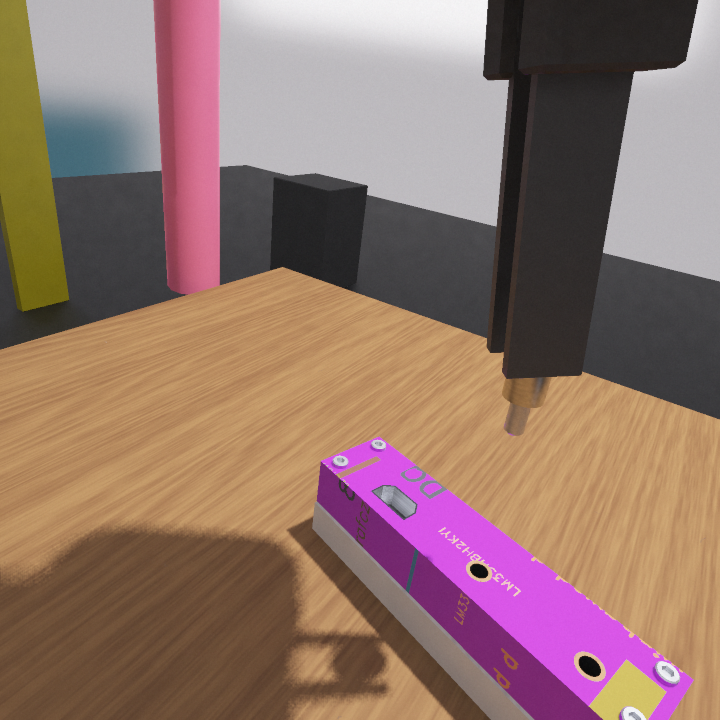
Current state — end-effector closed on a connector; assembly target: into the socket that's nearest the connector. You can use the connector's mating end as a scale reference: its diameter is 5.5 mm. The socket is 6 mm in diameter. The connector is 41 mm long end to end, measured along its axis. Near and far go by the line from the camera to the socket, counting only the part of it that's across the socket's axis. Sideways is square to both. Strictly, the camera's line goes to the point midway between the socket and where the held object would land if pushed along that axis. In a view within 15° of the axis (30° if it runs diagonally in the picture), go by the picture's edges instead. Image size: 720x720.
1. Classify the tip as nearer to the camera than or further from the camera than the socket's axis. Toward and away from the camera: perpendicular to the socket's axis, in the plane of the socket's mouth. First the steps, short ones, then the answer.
Tip at (512, 432), socket at (479, 571)
Gap along the axis ≈ 54.4 mm
Pushed straight in, it lands at (470, 570)
Its miss has a component of 2.9 px nearer to the camera
Scale that way ≈ 2.32 px/mm
Offset = 2.9 / 2.32 = 1.2 mm
Answer: Nearer

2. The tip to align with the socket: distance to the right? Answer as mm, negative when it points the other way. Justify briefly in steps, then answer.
Tip at (512, 432), socket at (479, 571)
Gap along the axis ≈ 54.4 mm
Pushed straight in, it lands at (470, 570)
Its miss has a component of 7.9 px to the left
Scale that way ≈ 3.29 px/mm
Offset = 7.9 / 3.29 = 2.4 mm
Answer: 2.4

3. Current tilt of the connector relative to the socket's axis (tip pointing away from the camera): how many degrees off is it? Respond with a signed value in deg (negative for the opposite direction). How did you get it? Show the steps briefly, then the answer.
Tip at (512, 432)
10 mm back along its center line: (521, 400)
If it were straight, that would be at (522, 401)
The difference has a component of 0.6 px further from the camera
At about 1.77 px/mm, that's 0.6 / 1.77 = 0.3 mm
Its upper end leans asin(0.3 / 10) = 2° that way, so its tip points nearer to the camera
Answer: -2
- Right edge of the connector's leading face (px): (520, 434)
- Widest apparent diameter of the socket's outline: 20 px
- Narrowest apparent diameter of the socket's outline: 14 px
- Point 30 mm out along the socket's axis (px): (501, 500)
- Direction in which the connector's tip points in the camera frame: [-0.11, 0.90, 0.43]
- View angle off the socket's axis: 45°
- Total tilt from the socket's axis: 2°
